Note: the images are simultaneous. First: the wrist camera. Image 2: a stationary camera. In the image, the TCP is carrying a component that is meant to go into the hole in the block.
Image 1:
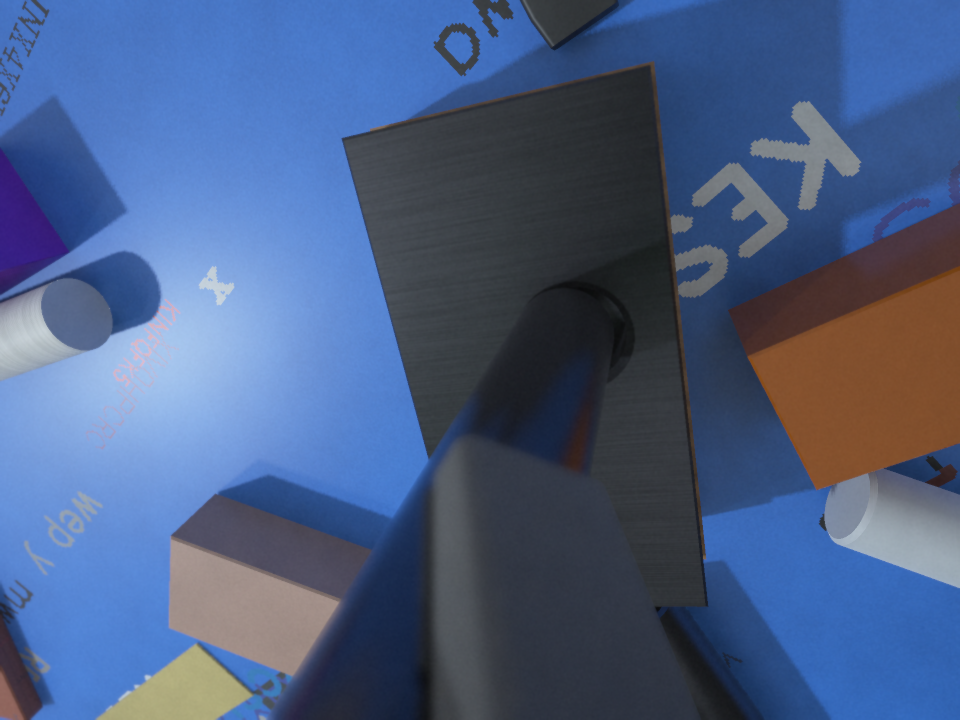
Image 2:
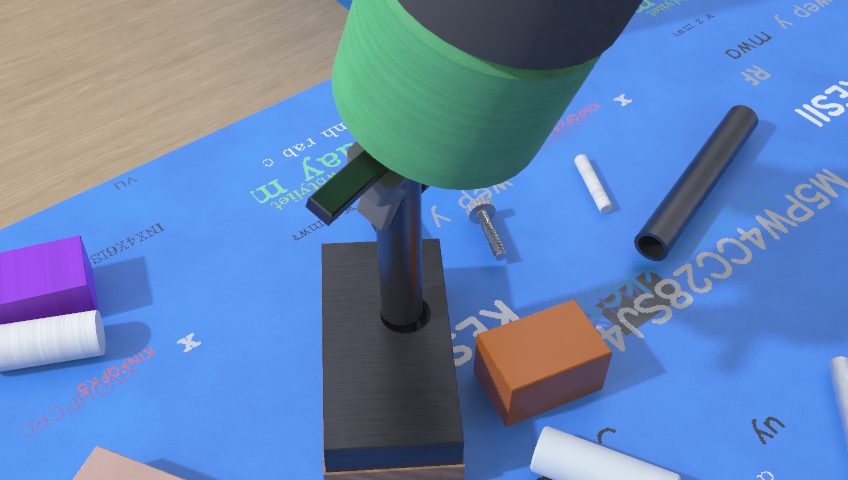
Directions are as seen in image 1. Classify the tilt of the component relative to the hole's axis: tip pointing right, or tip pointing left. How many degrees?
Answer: right, 2 deg
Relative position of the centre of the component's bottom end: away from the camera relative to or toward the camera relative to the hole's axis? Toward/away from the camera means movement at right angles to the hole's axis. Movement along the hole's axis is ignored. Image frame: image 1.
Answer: toward
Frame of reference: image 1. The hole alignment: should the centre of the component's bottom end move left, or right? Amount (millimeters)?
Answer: right, 1.8 mm
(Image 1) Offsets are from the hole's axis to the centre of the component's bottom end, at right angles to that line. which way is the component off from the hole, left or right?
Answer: left
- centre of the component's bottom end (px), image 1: (564, 334)
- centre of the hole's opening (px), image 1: (574, 338)
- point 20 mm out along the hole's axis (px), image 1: (562, 383)
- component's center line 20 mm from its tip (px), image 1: (547, 379)
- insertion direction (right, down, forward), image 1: [0.23, -0.38, 0.90]
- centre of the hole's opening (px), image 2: (405, 313)
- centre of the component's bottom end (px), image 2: (401, 309)
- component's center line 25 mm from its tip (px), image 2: (400, 269)
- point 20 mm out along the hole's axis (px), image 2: (405, 282)
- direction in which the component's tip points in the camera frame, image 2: [0.00, 0.68, 0.73]
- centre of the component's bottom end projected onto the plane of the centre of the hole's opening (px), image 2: (401, 311)
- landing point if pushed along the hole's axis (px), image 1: (565, 332)
